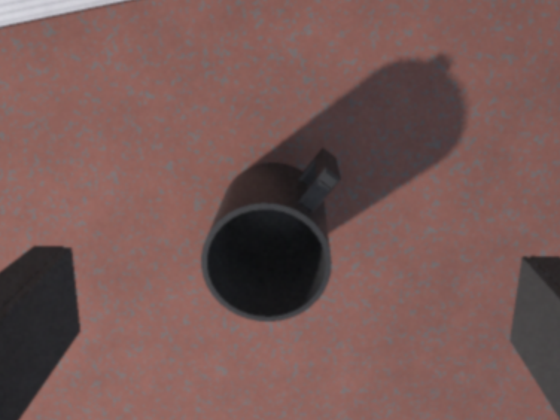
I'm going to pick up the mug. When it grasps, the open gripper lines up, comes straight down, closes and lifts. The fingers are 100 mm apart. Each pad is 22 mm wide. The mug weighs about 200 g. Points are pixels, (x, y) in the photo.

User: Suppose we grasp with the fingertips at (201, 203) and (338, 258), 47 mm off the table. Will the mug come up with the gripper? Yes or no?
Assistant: Yes
